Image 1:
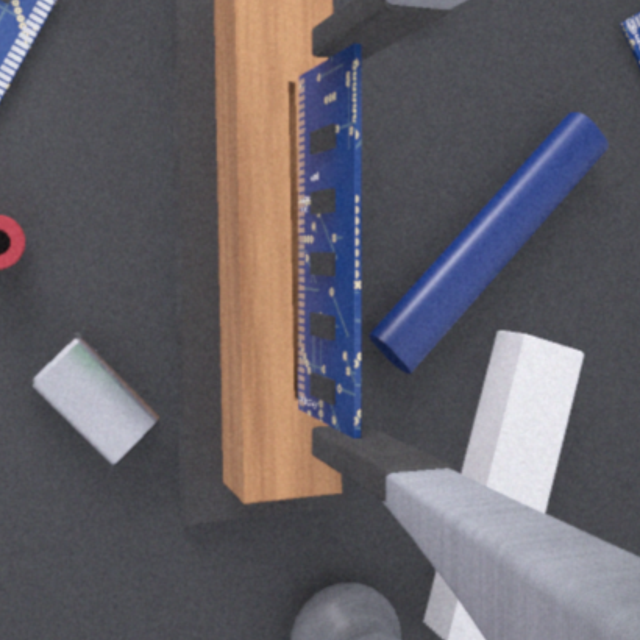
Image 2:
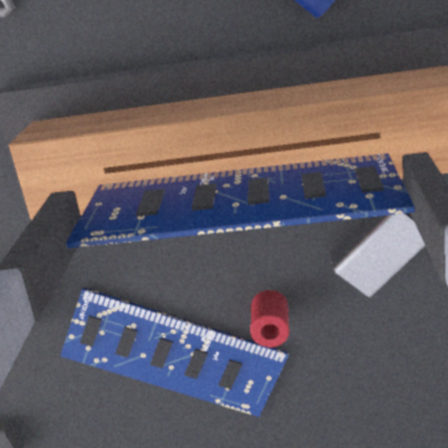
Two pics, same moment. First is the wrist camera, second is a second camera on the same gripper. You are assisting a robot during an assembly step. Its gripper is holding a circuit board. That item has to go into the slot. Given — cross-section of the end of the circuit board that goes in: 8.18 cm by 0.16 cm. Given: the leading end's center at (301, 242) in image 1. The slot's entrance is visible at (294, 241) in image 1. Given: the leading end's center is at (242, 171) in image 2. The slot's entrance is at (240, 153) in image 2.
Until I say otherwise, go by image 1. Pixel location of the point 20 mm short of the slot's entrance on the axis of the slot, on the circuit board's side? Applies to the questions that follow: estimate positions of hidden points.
(324, 239)
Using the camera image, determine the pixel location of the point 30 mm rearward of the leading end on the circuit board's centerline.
(352, 241)
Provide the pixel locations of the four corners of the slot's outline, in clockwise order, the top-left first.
(288, 86), (295, 87), (301, 394), (293, 395)
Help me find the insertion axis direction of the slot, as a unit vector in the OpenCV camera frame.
[-0.28, 0.00, 0.96]
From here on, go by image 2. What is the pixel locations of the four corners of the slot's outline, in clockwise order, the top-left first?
(107, 167), (375, 132), (376, 139), (109, 173)
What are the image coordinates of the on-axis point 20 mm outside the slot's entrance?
(237, 182)
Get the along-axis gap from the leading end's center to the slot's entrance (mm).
9.2 mm
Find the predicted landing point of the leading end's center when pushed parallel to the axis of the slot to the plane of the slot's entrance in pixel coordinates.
(243, 158)
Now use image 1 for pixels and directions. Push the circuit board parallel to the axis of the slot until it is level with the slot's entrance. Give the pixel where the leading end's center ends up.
(288, 243)
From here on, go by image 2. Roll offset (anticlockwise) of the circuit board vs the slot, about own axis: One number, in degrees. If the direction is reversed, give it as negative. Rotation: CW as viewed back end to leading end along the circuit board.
-1
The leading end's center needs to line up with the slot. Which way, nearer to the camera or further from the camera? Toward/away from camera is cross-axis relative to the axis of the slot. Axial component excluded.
Nearer
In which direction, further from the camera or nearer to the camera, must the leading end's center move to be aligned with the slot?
Nearer
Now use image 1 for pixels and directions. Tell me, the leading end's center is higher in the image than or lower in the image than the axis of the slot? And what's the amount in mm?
Lower, 0.5 mm
